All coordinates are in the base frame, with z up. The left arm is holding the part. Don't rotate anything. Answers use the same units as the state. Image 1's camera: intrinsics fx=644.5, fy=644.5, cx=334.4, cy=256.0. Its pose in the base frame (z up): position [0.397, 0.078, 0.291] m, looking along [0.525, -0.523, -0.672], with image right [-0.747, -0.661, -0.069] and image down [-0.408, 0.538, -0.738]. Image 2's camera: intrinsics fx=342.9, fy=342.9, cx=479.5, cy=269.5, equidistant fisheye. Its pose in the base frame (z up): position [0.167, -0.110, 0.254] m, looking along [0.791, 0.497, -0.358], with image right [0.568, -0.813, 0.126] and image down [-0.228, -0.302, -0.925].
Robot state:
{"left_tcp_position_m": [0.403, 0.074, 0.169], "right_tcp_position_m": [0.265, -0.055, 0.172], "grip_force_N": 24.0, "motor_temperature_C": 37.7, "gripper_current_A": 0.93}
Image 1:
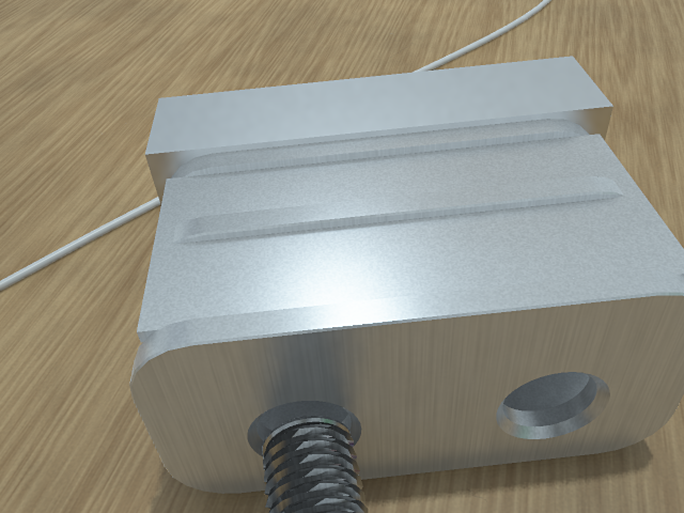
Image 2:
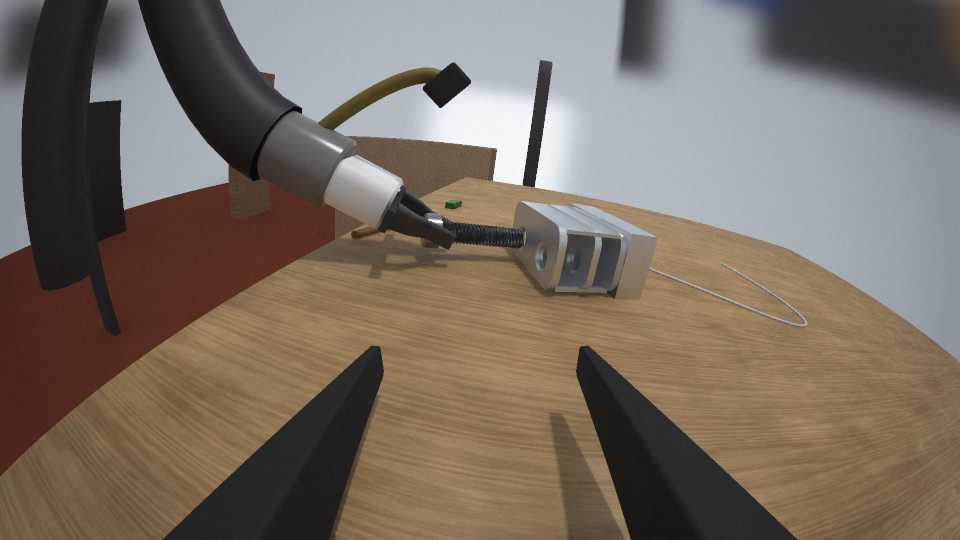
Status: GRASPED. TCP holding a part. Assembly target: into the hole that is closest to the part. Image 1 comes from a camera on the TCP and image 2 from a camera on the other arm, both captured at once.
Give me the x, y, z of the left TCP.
[0.403, 0.074, 0.169]
